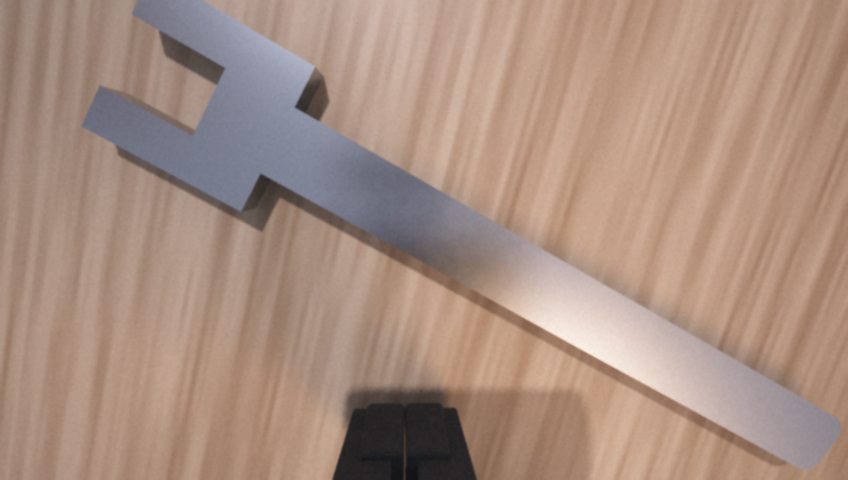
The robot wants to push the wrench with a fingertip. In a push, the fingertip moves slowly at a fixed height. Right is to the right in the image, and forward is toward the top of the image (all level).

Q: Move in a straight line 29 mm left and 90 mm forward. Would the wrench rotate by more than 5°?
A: Yes

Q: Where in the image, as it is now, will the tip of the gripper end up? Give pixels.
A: (258, 27)

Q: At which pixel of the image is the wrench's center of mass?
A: (473, 248)

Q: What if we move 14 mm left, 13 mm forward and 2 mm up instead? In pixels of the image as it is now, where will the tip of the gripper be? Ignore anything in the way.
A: (343, 382)

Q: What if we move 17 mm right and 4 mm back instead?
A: (474, 443)
